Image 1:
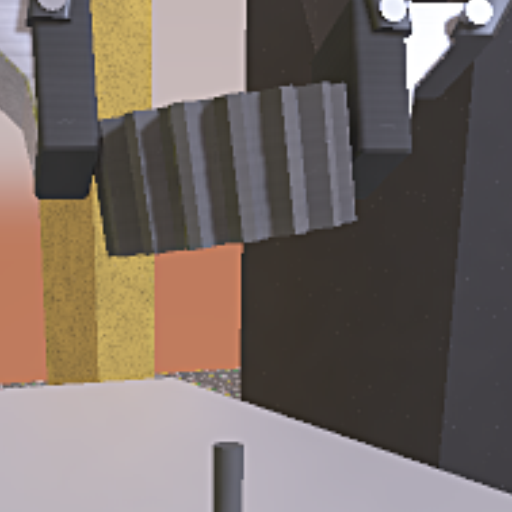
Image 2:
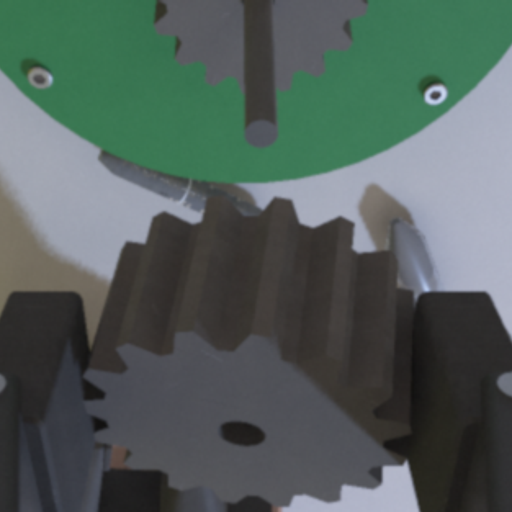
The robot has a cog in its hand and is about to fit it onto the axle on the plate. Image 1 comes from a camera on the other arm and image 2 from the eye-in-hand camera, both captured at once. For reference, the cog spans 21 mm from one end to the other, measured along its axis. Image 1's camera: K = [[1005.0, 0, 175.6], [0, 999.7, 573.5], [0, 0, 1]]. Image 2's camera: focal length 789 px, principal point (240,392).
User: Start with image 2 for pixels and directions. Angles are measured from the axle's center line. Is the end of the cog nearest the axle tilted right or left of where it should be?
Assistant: right
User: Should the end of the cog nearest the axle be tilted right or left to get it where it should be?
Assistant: left
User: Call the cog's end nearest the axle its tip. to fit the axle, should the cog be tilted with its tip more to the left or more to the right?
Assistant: left
